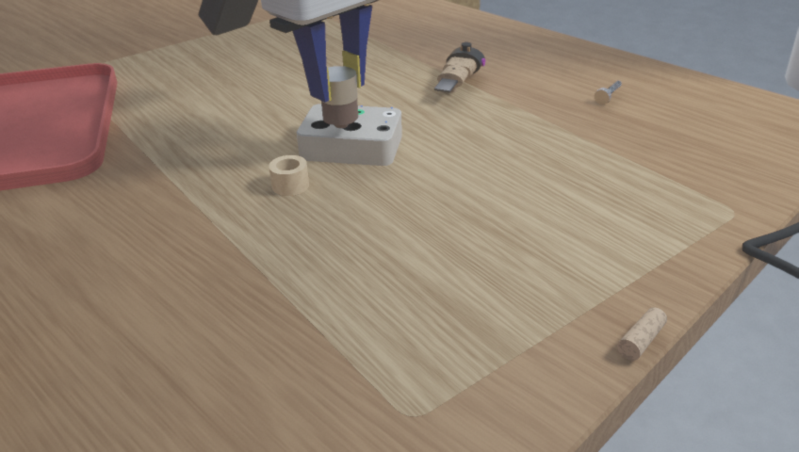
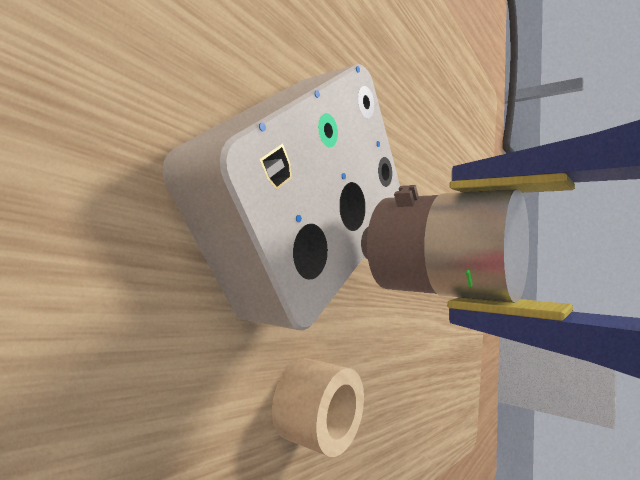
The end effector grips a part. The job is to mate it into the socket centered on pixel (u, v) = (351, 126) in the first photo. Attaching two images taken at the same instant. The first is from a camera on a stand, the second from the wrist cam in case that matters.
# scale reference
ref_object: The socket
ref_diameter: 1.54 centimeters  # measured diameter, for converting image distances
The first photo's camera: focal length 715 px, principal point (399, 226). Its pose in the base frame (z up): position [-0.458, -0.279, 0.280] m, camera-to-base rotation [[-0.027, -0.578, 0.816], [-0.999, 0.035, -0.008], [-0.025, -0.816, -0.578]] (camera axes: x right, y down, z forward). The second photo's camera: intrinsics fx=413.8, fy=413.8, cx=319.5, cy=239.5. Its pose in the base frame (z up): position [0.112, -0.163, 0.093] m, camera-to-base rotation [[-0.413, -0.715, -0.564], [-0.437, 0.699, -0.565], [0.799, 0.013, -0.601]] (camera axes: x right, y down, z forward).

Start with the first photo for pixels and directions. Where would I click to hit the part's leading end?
(341, 125)
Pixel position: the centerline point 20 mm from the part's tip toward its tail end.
(339, 101)
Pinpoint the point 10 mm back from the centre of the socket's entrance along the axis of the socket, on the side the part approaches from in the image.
(350, 114)
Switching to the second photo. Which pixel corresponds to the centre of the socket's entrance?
(353, 206)
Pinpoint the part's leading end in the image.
(369, 242)
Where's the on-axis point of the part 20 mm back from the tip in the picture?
(431, 244)
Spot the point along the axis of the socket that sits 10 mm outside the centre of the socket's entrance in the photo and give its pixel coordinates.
(381, 205)
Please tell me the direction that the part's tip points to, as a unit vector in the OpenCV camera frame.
[-0.80, -0.01, 0.60]
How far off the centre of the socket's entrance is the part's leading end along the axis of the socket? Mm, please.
5.7 mm
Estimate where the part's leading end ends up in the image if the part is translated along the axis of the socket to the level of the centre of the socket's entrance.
(353, 242)
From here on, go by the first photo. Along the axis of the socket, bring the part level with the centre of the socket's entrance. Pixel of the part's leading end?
(341, 132)
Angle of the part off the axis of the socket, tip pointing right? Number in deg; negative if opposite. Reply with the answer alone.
0
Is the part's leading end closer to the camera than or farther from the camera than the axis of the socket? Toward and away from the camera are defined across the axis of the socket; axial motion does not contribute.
Closer
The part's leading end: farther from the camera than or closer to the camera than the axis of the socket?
Closer
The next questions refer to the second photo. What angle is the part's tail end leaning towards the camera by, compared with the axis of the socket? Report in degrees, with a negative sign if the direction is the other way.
0
